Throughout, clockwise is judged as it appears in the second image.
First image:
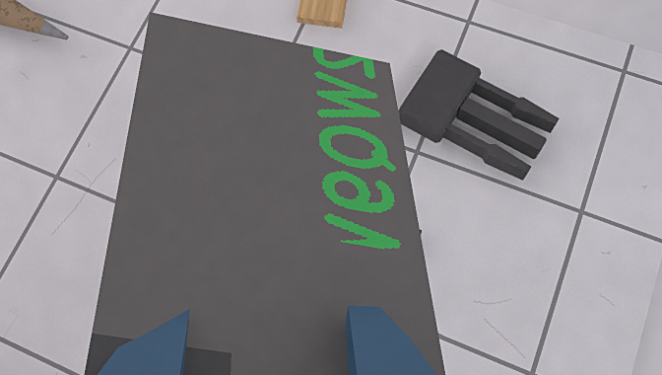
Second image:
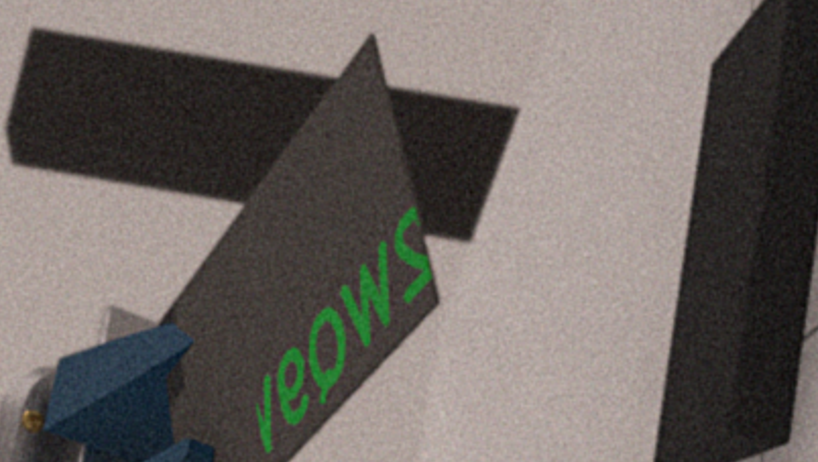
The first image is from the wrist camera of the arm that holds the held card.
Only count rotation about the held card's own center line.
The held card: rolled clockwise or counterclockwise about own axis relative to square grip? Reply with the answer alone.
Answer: counterclockwise
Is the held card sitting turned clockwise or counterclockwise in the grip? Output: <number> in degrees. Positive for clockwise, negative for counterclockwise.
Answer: -14.6
